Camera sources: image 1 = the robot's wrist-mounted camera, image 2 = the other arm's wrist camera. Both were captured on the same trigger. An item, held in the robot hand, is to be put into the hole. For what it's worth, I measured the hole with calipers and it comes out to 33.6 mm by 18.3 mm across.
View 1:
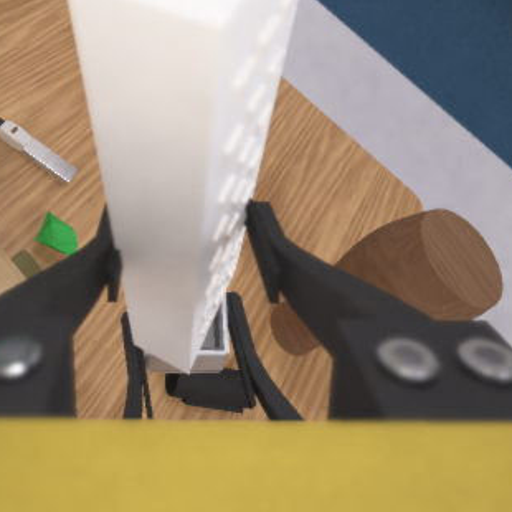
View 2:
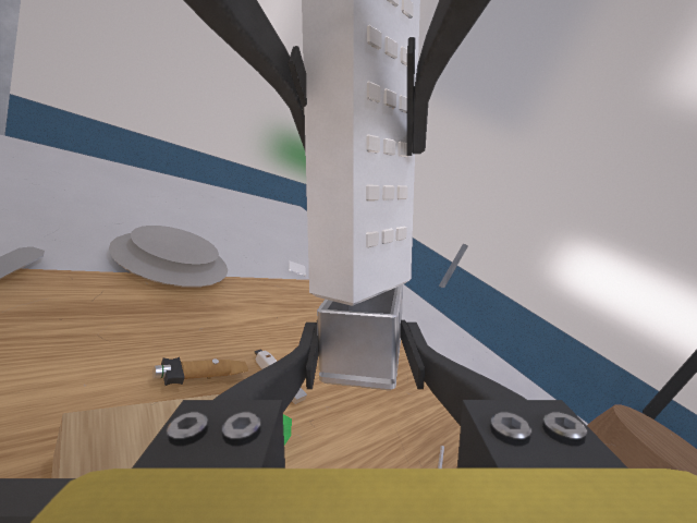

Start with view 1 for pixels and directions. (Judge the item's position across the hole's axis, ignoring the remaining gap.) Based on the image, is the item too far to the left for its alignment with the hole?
No
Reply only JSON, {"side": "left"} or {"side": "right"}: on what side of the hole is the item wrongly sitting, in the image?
{"side": "right"}
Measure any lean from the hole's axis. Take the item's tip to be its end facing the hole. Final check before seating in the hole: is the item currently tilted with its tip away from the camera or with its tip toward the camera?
It is tilted with its tip 3° toward the camera.
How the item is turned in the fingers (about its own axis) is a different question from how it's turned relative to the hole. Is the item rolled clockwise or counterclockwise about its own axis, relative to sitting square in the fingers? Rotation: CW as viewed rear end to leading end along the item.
clockwise
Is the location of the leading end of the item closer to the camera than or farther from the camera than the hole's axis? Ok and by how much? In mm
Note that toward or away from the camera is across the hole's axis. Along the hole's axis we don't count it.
closer, 7 mm
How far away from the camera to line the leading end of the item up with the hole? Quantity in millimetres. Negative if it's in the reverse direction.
7
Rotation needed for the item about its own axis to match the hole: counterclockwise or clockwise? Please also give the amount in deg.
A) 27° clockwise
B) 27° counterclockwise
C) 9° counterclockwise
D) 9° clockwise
B
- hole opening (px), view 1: (185, 283)
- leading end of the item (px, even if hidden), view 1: (187, 306)
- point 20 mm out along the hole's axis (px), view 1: (187, 256)
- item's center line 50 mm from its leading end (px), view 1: (192, 217)
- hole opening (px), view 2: (365, 291)
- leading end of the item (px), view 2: (363, 289)
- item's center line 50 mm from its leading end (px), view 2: (364, 115)
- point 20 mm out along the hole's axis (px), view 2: (366, 230)
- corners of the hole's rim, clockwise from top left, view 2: (348, 275), (396, 277), (389, 312), (325, 308)
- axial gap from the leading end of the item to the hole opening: 3 mm
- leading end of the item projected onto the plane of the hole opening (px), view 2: (363, 298)
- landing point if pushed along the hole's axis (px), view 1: (186, 309)
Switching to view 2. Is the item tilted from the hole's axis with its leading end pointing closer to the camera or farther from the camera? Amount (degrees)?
closer, 3°
